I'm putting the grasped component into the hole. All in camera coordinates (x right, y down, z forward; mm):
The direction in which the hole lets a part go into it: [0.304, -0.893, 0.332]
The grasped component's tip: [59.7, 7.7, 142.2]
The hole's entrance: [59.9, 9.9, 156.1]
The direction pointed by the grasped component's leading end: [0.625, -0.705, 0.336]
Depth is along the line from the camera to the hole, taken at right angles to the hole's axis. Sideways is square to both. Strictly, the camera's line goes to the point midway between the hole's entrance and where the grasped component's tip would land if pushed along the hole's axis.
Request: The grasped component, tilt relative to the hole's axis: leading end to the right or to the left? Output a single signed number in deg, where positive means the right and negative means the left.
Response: +19
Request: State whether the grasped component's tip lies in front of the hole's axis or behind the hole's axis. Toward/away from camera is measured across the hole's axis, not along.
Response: in front
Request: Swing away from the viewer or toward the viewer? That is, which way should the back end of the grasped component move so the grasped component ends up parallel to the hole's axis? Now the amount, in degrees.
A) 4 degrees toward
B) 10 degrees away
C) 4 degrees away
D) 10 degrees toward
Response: B
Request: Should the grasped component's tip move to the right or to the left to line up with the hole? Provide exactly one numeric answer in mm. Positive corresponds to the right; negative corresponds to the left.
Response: -5
